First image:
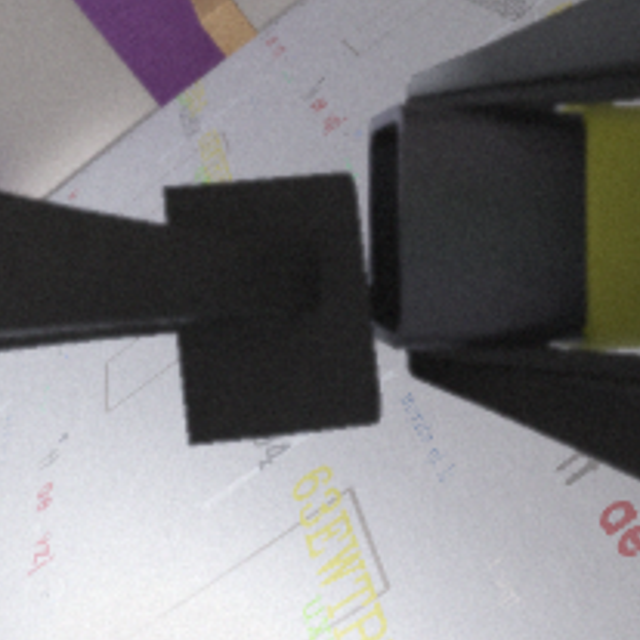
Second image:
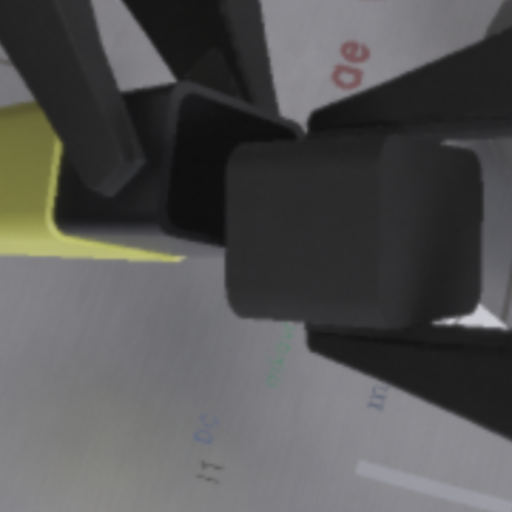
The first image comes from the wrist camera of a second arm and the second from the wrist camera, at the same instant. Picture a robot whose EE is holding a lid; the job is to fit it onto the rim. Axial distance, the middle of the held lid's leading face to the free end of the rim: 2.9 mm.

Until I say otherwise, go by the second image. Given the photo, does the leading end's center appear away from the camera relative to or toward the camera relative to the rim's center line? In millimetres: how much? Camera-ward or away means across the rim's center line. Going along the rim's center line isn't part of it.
Away, 9 mm
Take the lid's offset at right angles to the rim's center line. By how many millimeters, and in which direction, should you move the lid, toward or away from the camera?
9 mm toward the camera
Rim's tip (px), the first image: (383, 227)
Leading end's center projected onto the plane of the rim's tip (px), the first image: (373, 301)
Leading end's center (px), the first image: (353, 301)
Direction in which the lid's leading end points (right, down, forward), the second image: [-0.81, -0.01, 0.59]
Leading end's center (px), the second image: (292, 231)
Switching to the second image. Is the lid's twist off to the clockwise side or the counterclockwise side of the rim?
counterclockwise
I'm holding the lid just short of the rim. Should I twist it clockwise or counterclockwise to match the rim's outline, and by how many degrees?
Clockwise, 9 degrees.
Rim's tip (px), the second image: (238, 174)
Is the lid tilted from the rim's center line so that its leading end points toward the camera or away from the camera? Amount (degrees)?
Toward, 5°
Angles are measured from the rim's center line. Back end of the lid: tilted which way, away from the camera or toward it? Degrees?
Away from the camera, 5°
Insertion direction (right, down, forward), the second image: [-0.75, -0.01, 0.66]
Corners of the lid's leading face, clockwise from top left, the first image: (355, 163), (385, 426), (351, 418), (326, 198)
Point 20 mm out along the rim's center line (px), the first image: (228, 227)
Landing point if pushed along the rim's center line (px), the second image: (277, 231)
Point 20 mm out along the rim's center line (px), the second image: (348, 169)
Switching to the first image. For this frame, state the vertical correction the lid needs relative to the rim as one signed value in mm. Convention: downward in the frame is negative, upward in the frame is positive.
+10 mm
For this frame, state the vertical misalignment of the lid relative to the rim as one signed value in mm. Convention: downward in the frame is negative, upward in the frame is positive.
-10 mm
